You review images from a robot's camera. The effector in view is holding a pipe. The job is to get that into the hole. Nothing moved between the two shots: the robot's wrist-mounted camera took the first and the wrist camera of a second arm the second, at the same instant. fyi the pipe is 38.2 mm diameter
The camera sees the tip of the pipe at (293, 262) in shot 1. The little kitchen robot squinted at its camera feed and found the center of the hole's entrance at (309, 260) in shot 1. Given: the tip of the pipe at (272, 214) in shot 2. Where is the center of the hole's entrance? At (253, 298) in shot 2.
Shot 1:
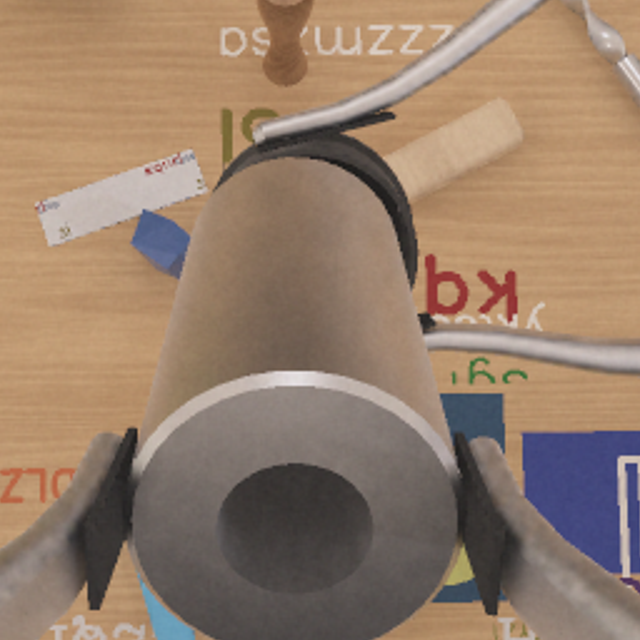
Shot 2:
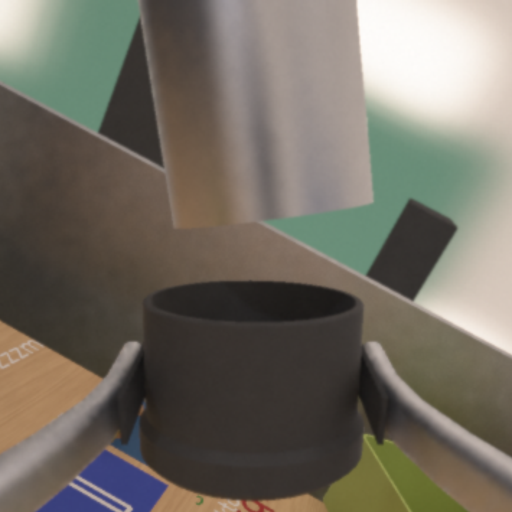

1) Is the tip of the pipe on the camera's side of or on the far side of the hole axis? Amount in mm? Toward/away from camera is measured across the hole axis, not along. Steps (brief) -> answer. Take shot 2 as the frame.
Leading end at (272, 214), hole at (253, 298)
Gap along the axis ≈ 16.0 mm
Pushed straight in, it lands at (270, 296)
Its miss has a component of 2.3 px away from the camera
Scale that way ≈ 0.99 px/mm
Offset = 2.3 / 0.99 = 2.3 mm
So: Far side, 2.3 mm
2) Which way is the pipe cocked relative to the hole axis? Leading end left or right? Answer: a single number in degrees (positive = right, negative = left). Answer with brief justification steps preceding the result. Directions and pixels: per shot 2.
Leading end at (272, 214)
30 mm back along its center line: (252, 45)
If it were straight, that would be at (276, 43)
The difference has a component of 23.5 px left
At about 5.57 px/mm, that's 23.5 / 5.57 = 4.2 mm
Its back end leans asin(4.2 / 30) = 8° that way, so its leading end points right
So: 8
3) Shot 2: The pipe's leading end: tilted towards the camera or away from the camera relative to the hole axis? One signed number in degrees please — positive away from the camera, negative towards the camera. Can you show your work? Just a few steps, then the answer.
If it were straight, the pipe would be seen about 86° from end-on
It's seen about 88° from end-on
Its back end leans 88 - 86 = 2° away from the camera, so its leading end points towards the camera
So: -2
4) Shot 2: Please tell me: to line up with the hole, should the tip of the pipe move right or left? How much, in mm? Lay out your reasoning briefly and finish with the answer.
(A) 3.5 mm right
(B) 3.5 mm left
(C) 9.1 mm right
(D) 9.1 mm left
Leading end at (272, 214), hole at (253, 298)
Gap along the axis ≈ 16.0 mm
Pushed straight in, it lands at (270, 296)
Its miss has a component of 17.5 px right
Scale that way ≈ 5.06 px/mm
Offset = 17.5 / 5.06 = 3.5 mm
So: B
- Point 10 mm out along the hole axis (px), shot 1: (309, 270)
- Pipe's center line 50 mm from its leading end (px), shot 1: (294, 382)
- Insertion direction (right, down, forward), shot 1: [0.01, -0.35, 0.93]
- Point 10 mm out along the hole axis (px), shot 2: (253, 247)
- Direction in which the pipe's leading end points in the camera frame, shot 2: [0.13, 0.96, 0.25]
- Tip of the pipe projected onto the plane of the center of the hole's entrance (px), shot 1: (294, 245)
